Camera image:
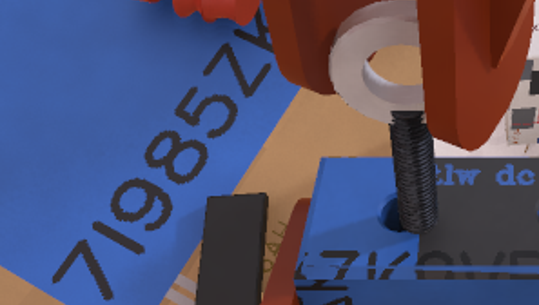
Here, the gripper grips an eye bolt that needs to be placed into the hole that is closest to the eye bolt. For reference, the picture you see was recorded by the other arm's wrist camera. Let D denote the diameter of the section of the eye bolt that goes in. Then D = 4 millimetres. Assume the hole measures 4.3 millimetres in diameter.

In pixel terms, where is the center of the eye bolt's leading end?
[419, 218]
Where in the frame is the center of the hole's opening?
[401, 211]
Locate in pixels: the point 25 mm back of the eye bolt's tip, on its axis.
[402, 32]
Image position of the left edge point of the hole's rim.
[380, 214]
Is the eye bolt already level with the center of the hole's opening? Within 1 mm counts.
Yes
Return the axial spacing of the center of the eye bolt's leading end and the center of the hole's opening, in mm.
0.2 mm
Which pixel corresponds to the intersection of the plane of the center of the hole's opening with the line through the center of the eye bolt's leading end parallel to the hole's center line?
[419, 219]
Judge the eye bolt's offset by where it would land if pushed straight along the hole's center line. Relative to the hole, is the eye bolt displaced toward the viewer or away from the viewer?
Toward the viewer
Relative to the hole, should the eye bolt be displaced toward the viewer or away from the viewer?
Away from the viewer
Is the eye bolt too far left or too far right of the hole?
right
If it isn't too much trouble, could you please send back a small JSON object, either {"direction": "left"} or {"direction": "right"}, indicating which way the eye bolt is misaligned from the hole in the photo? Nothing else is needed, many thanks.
{"direction": "right"}
